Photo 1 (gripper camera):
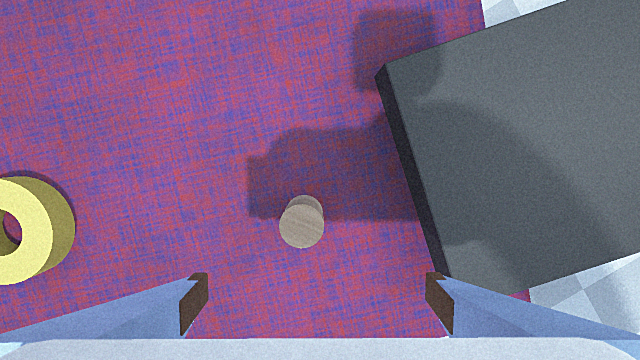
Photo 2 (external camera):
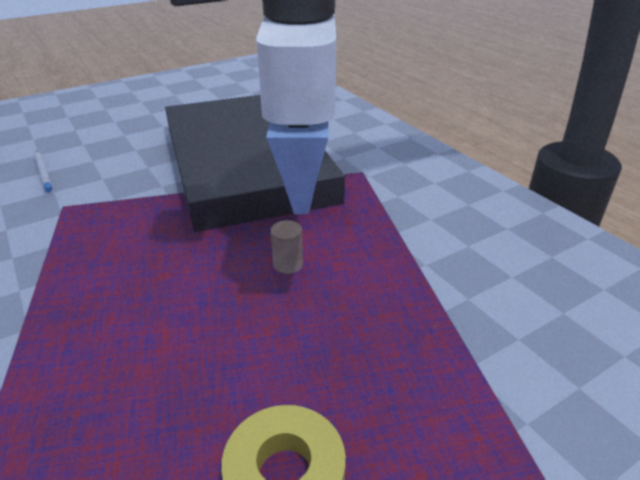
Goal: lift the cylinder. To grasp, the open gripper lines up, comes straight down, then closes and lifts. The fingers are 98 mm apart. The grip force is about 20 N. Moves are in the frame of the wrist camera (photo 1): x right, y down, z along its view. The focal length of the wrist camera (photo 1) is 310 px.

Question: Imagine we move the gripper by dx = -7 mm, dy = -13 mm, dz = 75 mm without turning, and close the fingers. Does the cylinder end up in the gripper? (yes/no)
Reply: yes

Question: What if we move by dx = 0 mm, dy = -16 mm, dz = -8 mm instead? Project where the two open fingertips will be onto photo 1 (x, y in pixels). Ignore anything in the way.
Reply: (201, 255) and (432, 255)

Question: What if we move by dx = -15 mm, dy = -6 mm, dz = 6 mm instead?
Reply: (181, 269) and (389, 269)

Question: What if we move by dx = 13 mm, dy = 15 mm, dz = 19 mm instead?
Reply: (247, 303) and (438, 302)
